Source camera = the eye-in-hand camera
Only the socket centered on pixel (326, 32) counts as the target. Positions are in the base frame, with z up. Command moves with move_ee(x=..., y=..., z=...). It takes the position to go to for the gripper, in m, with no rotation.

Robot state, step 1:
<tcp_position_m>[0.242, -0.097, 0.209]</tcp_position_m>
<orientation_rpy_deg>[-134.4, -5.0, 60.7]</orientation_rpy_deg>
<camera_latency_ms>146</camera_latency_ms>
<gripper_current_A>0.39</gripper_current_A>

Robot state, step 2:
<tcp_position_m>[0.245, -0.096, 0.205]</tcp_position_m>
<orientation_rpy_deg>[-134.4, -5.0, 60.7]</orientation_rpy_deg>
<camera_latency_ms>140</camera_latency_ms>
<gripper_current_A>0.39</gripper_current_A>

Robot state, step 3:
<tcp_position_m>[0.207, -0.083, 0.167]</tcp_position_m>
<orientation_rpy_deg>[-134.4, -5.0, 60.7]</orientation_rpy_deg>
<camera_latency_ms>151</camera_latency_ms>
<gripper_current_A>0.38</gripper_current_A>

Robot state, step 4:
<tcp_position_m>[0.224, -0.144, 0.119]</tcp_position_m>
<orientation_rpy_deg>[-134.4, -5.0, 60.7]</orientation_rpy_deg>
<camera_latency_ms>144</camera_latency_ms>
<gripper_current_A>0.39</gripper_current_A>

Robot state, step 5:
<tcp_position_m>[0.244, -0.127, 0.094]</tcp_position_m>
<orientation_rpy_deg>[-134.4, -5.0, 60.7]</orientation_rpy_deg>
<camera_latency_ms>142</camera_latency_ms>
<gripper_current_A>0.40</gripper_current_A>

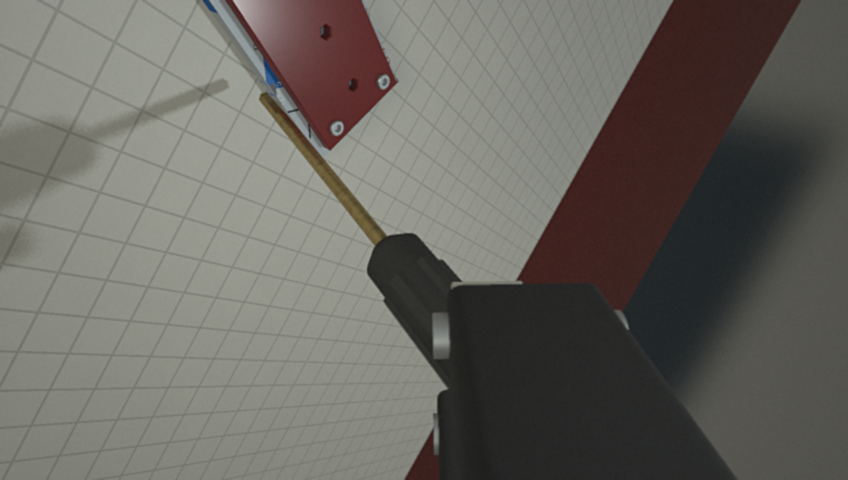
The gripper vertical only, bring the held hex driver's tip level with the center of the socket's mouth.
move_ee(x=0.244, y=-0.127, z=0.091)
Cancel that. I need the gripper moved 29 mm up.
move_ee(x=0.244, y=-0.127, z=0.123)
